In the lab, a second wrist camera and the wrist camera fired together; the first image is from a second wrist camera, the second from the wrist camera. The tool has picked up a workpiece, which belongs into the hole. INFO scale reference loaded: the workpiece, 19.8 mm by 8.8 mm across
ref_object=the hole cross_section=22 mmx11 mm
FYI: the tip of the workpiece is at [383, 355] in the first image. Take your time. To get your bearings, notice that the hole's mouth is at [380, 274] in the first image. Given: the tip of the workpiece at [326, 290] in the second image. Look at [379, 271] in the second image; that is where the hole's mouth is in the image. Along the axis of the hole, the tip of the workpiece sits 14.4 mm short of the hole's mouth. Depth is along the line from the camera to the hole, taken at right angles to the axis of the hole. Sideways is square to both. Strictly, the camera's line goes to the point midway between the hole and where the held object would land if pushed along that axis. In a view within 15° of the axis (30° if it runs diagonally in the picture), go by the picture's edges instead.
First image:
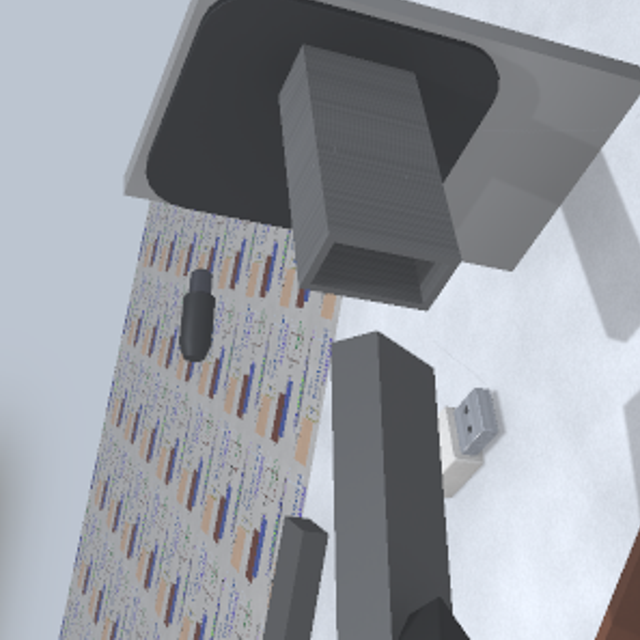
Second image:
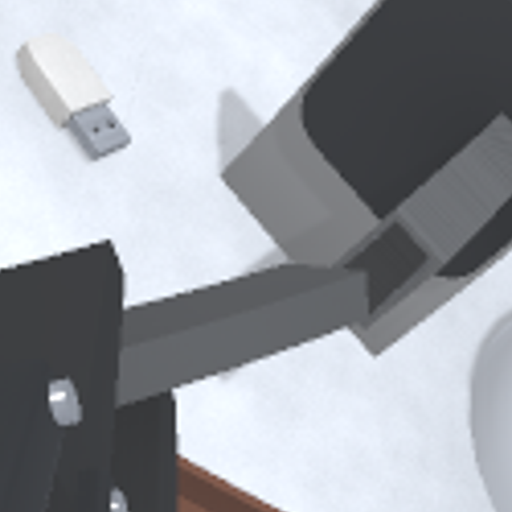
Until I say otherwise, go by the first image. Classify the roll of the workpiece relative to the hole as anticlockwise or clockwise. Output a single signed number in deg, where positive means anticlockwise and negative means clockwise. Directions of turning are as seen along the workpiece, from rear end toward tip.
-36
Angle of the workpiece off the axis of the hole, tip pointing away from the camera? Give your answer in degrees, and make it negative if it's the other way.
-14
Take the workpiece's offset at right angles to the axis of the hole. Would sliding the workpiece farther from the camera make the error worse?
Yes
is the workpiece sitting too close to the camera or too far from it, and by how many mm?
too far from the camera, 3.6 mm
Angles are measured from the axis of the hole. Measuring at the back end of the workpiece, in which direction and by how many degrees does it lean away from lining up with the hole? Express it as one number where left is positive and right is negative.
+6°
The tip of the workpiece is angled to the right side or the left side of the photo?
It is angled to the right side.
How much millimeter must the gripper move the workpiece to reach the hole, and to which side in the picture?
1.8 mm to the right
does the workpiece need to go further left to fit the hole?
no
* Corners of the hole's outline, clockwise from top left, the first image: [334, 242], [449, 265], [423, 304], [310, 283]
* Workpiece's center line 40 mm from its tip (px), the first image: [396, 613]
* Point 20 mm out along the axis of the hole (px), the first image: [397, 368]
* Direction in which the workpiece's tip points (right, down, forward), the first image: [-0.03, -0.83, 0.56]
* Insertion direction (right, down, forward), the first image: [-0.12, -0.66, 0.74]
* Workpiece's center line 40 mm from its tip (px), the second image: [153, 345]
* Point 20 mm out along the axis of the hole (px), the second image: [325, 319]
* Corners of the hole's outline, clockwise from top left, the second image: [328, 279], [396, 219], [434, 262], [363, 320]
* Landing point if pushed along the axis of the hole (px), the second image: [365, 256]
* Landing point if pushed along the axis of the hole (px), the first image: [372, 289]
